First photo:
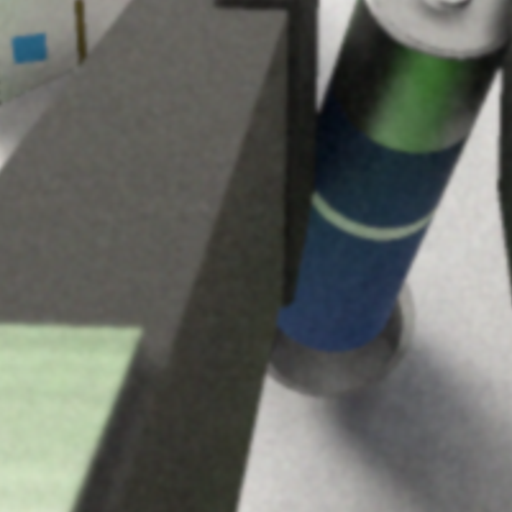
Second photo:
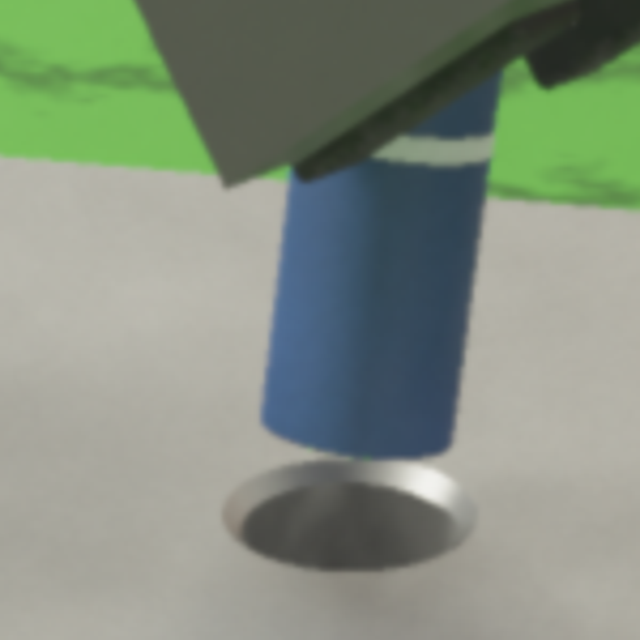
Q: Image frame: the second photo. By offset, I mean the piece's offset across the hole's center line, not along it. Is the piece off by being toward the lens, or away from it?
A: Toward the lens, 0.7 mm.
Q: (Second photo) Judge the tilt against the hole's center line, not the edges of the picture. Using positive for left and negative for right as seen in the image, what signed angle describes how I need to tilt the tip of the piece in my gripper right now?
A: -7°
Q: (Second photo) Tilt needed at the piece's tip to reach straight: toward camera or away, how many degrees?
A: Away, 11°
